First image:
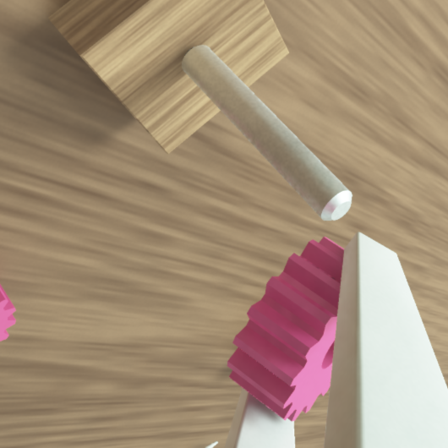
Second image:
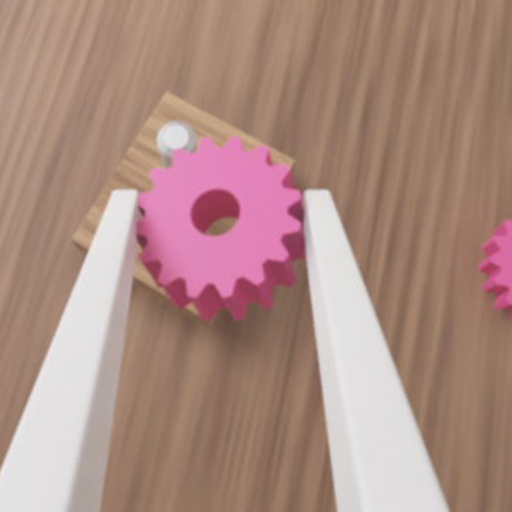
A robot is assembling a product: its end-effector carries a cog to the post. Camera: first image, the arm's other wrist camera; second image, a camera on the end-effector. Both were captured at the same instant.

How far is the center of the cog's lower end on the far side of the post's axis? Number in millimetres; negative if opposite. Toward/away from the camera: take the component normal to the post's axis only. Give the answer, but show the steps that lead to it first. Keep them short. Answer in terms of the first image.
The first image: leading end at (282, 308), post at (341, 210)
The second image: leading end at (227, 239), post at (176, 136)
Let g be the gap along the axis, d the offset away from the first image's camera, and s the offset to the right in the first image
s ≈ -22.4 mm
In the first image it looks 5.7 mm out along the axis: 0.91 g + 0.41 d + 0.03 s = 5.7
In the second image it looks 6.4 mm across the axis (right is positive): 0.62 d - 0.79 s = 6.4
Solving: g = 15.2 mm, d = -18.2 mm
Answer: -18.2

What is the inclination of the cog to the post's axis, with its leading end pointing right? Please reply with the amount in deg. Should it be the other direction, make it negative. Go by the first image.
-14

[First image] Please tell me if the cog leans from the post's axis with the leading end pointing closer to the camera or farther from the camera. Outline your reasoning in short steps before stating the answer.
Leading end at (282, 308)
10 mm back along its center line: (323, 338)
If it were straight, that would be at (314, 346)
The difference has a component of 1.6 px farther from the camera
At about 1.81 px/mm, that's 1.6 / 1.81 = 0.9 mm
Its tail end leans asin(0.9 / 10) = 5° that way, so its leading end points closer to the camera
Answer: Closer
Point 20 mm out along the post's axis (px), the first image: (401, 273)
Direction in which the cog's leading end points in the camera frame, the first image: [-0.80, -0.47, 0.37]
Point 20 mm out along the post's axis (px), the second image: (170, 105)
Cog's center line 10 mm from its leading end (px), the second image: (218, 218)
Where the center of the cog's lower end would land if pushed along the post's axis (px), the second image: (227, 255)
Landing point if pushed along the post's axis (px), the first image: (237, 254)
